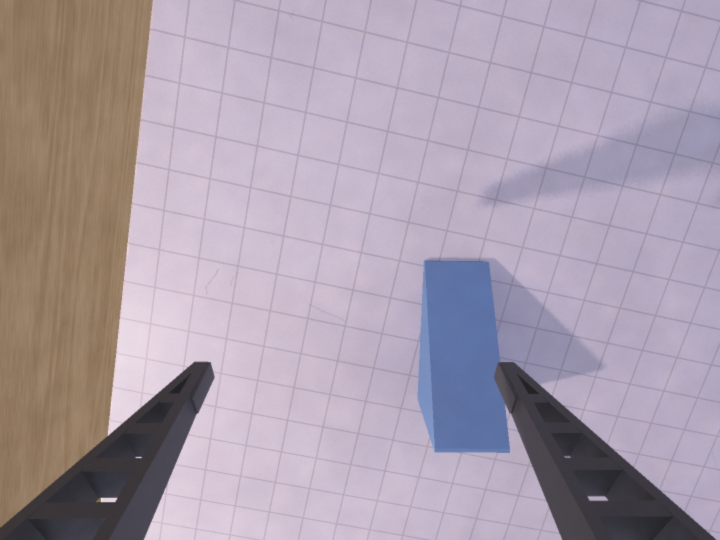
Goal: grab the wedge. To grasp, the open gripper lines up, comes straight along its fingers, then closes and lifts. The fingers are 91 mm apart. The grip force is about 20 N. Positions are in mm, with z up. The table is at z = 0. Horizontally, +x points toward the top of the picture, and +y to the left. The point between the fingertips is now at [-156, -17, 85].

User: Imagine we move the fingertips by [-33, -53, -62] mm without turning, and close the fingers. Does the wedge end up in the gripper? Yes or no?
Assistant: Yes

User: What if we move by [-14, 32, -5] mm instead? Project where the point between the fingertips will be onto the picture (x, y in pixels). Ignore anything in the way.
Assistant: [261, 401]

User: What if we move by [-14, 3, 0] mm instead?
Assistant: [344, 408]
